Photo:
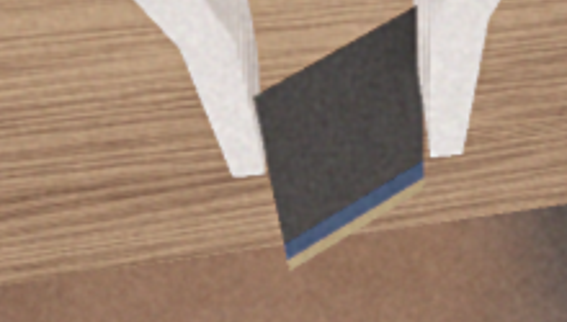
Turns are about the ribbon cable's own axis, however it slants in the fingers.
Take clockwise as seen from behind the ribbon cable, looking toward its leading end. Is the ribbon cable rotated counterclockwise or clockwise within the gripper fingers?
Counterclockwise

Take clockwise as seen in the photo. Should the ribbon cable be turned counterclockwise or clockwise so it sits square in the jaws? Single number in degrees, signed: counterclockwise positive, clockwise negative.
-27.9
